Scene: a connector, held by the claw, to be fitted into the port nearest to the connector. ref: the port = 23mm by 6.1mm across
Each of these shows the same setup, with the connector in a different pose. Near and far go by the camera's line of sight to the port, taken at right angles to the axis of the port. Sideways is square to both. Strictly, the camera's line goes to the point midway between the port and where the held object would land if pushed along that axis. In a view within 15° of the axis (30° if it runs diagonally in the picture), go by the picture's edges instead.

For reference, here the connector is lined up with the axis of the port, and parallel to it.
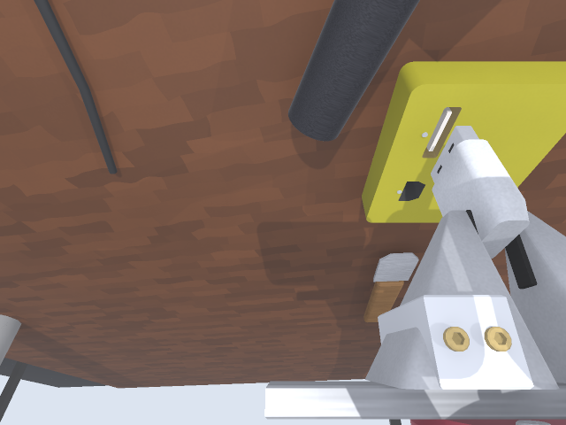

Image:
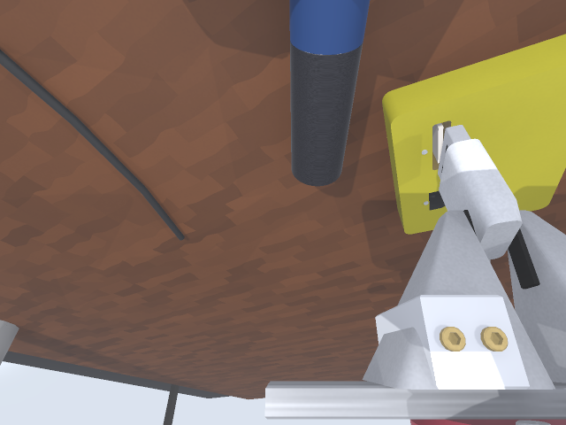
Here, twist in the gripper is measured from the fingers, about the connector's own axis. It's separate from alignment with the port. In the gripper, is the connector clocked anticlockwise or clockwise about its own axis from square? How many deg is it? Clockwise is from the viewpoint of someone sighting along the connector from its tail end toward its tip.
anticlockwise, 15.5°

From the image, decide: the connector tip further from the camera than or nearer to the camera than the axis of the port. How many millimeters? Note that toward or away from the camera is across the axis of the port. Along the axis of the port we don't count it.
nearer, 2 mm

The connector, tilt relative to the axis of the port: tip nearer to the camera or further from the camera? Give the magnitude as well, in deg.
nearer, 1.2°
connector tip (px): (448, 150)
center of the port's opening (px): (441, 147)
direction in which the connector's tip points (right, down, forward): [-0.01, -0.79, 0.61]
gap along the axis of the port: 5 mm

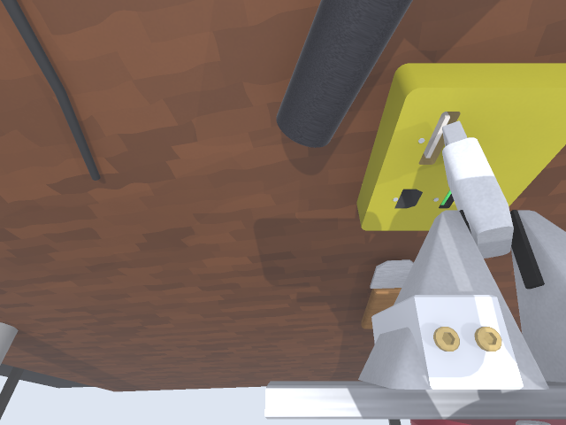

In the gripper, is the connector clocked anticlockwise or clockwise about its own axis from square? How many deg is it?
anticlockwise, 29.7°

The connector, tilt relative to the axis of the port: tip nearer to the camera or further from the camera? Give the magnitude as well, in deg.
nearer, 5.0°
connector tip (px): (453, 144)
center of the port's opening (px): (438, 140)
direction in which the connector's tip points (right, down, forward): [-0.01, -0.85, 0.53]
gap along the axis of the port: 3 mm

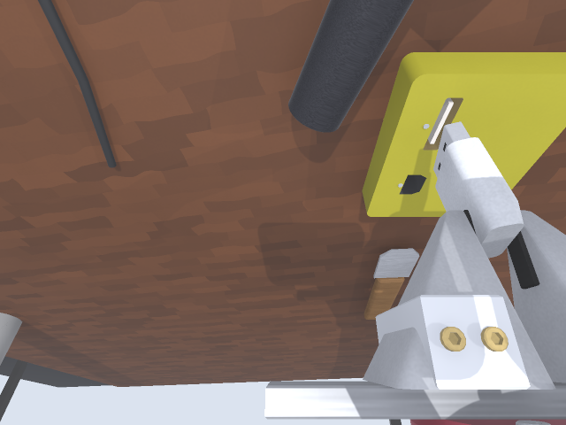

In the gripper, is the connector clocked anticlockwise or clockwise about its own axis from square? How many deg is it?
anticlockwise, 13.7°

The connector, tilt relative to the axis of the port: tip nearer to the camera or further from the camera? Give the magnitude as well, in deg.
nearer, 5.5°
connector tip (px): (445, 147)
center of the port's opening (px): (441, 126)
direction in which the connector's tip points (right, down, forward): [-0.07, -0.82, 0.56]
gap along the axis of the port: 11 mm

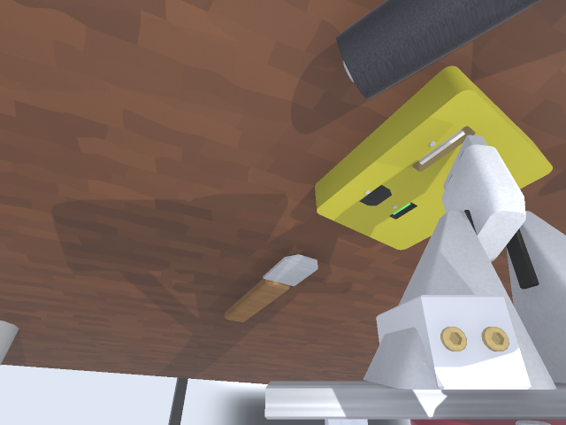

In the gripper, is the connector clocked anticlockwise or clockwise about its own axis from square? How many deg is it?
clockwise, 0.9°

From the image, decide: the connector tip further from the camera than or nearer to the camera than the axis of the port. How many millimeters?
further, 4 mm

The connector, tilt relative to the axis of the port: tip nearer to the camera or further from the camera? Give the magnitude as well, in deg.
further, 14.1°
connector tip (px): (461, 162)
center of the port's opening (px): (442, 150)
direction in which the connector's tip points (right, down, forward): [0.20, -0.66, 0.72]
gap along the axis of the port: 6 mm

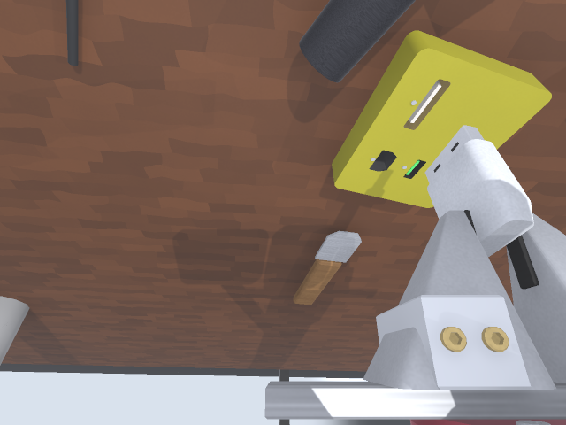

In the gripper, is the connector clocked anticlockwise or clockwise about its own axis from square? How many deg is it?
clockwise, 12.4°

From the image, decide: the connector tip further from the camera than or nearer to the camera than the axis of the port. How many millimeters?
0 mm

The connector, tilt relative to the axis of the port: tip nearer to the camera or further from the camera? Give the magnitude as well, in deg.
nearer, 0.1°
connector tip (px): (448, 151)
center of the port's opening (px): (425, 106)
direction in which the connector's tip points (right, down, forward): [0.00, -0.78, 0.62]
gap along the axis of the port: 28 mm

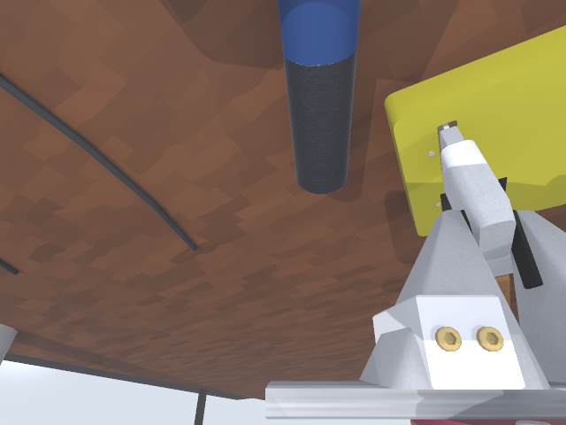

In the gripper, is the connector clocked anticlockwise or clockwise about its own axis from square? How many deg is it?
anticlockwise, 25.6°

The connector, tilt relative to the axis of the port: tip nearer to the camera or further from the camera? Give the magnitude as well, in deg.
nearer, 0.4°
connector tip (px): (449, 151)
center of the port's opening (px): (448, 147)
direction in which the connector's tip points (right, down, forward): [0.00, -0.78, 0.62]
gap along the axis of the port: 2 mm
